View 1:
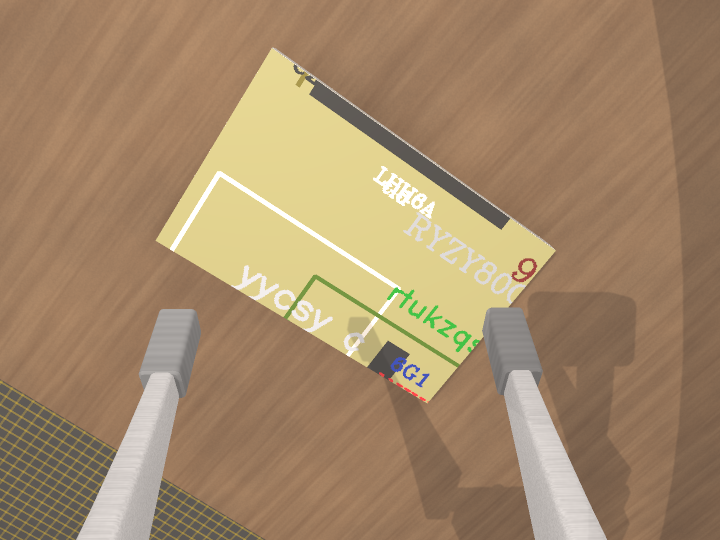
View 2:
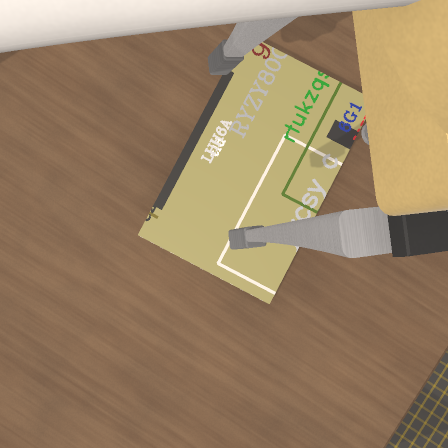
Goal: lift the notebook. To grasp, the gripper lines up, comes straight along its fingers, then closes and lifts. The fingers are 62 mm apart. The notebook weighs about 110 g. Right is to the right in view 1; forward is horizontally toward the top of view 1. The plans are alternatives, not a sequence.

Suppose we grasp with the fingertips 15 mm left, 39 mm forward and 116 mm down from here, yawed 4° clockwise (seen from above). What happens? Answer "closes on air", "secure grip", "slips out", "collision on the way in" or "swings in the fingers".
slips out

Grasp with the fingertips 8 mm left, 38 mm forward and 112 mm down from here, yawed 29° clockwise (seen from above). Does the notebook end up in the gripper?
No.

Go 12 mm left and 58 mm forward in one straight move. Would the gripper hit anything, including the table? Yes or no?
No

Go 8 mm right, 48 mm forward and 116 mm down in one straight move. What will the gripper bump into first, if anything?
The notebook
